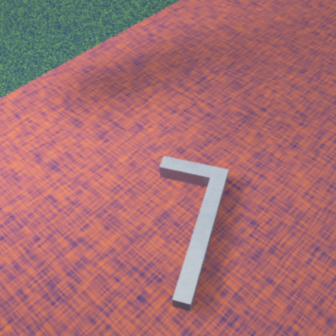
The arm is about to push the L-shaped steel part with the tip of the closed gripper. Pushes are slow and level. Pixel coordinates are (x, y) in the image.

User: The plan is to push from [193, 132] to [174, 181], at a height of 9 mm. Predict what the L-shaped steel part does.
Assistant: It slides, and turns counterclockwise by about 15° (seen from above).
